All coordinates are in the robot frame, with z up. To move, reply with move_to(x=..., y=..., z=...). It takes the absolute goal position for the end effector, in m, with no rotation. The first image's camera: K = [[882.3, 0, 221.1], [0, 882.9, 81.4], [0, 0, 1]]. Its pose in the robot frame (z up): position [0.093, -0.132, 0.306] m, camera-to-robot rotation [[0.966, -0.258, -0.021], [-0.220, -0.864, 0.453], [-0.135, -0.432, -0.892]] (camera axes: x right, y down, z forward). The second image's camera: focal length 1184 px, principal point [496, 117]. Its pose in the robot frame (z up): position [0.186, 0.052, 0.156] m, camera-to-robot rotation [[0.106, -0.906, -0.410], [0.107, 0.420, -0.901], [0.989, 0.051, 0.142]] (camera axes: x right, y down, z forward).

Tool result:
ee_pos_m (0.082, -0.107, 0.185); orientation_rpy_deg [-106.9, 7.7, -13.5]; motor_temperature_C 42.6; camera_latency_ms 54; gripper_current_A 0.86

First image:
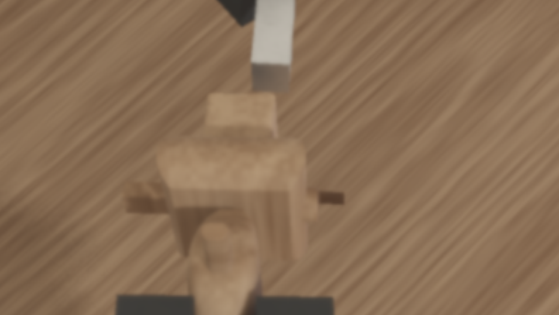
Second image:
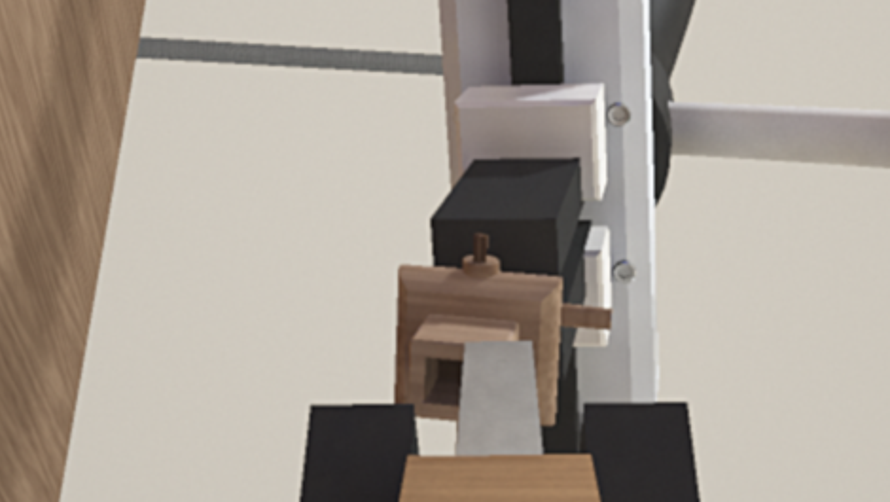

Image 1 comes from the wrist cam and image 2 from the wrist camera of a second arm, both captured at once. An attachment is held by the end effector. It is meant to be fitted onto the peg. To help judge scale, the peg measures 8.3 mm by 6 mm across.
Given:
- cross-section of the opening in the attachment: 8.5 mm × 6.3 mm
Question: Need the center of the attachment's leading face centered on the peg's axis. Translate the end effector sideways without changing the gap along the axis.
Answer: move_to(x=0.086, y=-0.108, z=0.190)
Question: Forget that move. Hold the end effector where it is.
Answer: move_to(x=0.082, y=-0.107, z=0.185)
